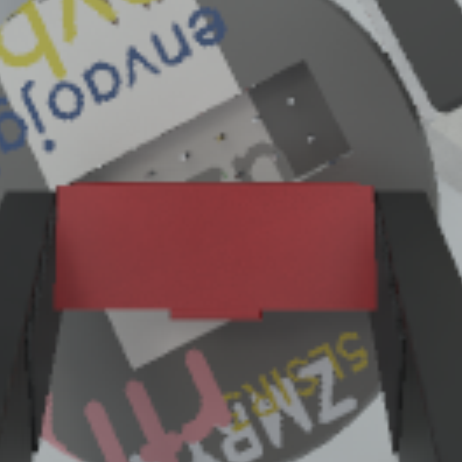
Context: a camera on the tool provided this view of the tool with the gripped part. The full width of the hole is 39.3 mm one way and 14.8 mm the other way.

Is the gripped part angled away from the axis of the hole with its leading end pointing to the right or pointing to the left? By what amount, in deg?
left, 8°

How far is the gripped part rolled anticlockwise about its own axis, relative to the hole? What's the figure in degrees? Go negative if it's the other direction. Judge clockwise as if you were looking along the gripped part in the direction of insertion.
-27

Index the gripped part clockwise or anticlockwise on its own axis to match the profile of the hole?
anticlockwise

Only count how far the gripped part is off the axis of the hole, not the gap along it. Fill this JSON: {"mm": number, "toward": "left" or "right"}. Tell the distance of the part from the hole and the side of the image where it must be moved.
{"mm": 2, "toward": "left"}

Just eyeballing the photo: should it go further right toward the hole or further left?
It should go further left.

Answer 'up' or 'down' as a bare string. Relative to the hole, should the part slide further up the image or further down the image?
up

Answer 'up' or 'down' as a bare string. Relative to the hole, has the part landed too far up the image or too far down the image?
down

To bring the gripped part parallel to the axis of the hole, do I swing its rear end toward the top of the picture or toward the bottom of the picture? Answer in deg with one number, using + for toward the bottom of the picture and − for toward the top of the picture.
4

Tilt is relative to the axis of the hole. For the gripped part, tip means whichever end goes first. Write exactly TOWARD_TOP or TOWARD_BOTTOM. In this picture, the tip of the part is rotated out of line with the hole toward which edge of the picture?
TOWARD_BOTTOM
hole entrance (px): [208, 168]
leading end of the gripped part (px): [215, 236]
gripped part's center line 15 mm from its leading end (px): [215, 246]
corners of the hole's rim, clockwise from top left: [67, 182], [304, 59], [353, 153], [111, 278]
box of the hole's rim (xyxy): [67, 59, 353, 278]
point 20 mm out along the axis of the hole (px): [185, 185]
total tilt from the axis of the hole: 9°
